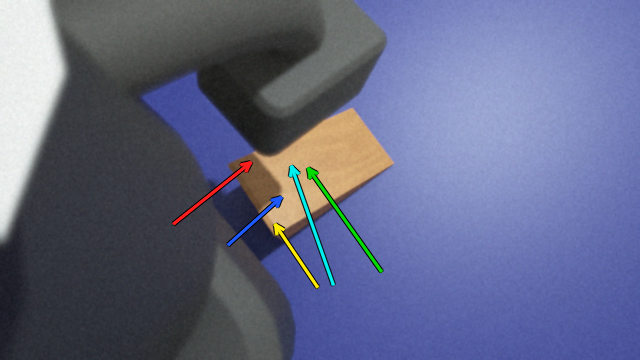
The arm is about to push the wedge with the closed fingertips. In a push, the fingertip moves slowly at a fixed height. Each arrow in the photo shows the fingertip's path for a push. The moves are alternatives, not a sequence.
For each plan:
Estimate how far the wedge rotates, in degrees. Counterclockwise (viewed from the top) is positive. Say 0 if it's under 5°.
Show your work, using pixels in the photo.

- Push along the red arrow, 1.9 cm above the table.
Center of mass: (302, 178)
Path: (174, 223) to (250, 162)
Looking along the push, its line passes 1.8 cm left of the center of mass.
Pushing on the left turns it clockwise.
Answer: -19

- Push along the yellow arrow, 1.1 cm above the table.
Center of mass: (302, 178)
Path: (317, 286) to (275, 225)
Looking along the push, its line passes 2.0 cm left of the center of mass.
Pushing on the left turns it clockwise.
Answer: -37
